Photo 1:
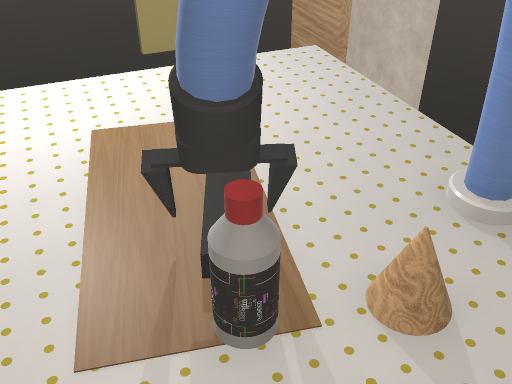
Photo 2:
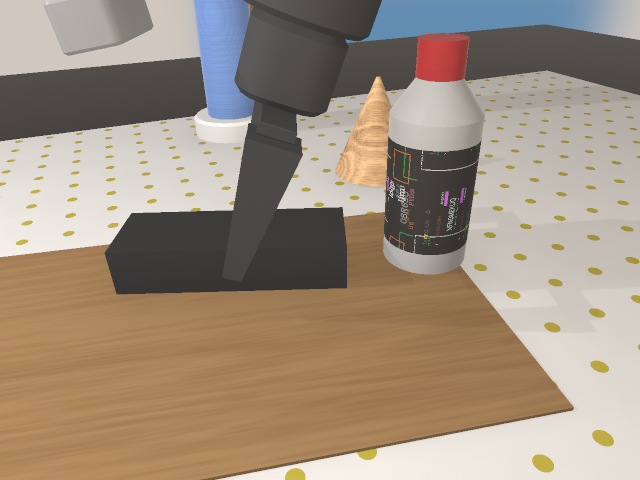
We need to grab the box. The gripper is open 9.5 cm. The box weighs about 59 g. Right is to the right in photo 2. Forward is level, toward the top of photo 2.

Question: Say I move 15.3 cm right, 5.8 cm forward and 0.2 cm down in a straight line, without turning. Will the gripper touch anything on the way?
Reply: Yes.
